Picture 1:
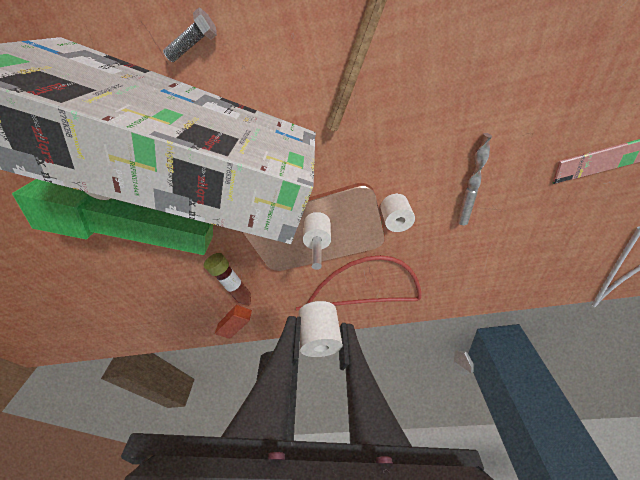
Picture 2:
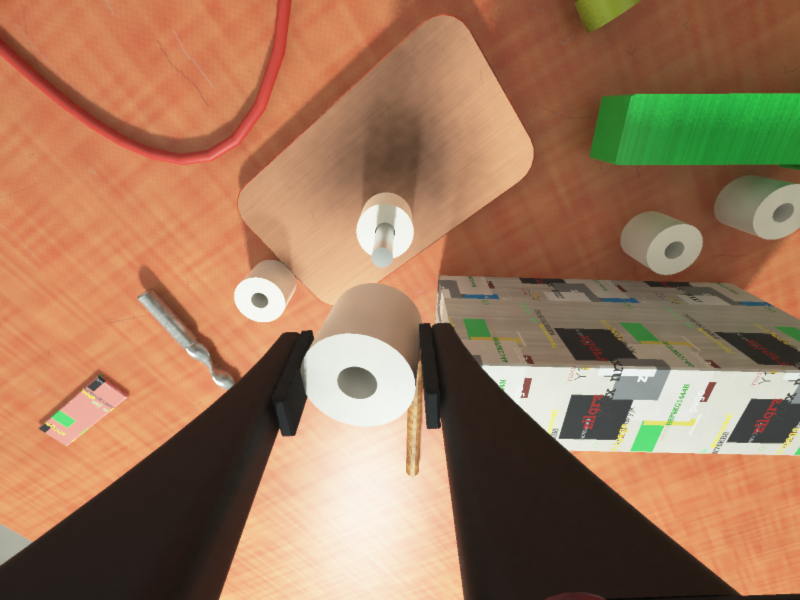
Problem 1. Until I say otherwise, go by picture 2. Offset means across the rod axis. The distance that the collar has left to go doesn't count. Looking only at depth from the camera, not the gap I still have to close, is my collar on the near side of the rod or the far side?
It's on the far side.
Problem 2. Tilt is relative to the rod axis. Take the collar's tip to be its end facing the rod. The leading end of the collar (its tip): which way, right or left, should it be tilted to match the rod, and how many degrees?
Left, 6.4°
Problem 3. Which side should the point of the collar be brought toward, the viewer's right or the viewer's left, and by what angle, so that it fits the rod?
The viewer's left, 6.4°
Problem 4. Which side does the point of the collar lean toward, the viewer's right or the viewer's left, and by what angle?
The viewer's right, 6.4°
